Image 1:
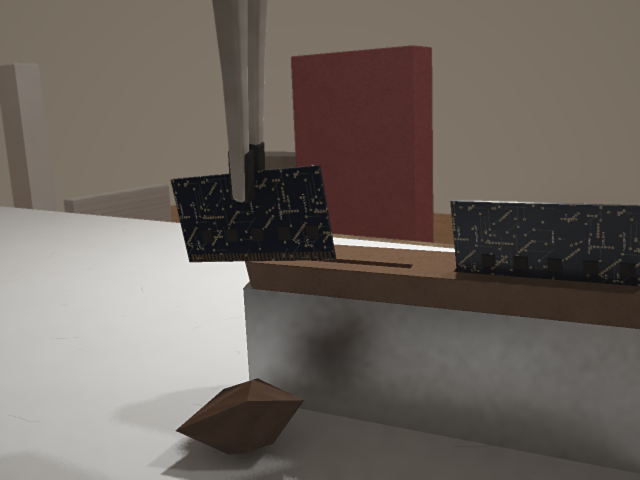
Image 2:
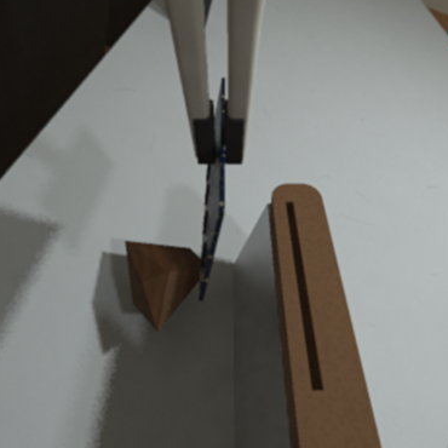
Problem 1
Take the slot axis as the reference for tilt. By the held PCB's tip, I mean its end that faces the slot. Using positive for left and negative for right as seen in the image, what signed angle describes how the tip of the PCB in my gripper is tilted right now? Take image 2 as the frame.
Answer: 9.7°
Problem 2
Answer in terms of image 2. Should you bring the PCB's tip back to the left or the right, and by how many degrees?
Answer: The right, 9.7°
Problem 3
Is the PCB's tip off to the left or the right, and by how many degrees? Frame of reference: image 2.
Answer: The left, 9.7°
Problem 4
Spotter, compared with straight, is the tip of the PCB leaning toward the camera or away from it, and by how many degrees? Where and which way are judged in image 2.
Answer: Toward the camera, 6.3°
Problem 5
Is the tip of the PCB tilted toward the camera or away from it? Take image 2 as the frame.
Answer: toward
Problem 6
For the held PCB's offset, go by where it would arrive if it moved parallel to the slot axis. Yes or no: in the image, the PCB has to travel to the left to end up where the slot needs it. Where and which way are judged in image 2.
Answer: No
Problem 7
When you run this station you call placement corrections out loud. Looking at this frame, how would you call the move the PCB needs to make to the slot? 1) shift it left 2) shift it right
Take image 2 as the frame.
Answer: 2
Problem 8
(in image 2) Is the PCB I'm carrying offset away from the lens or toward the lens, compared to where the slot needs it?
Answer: It's offset away from the lens.
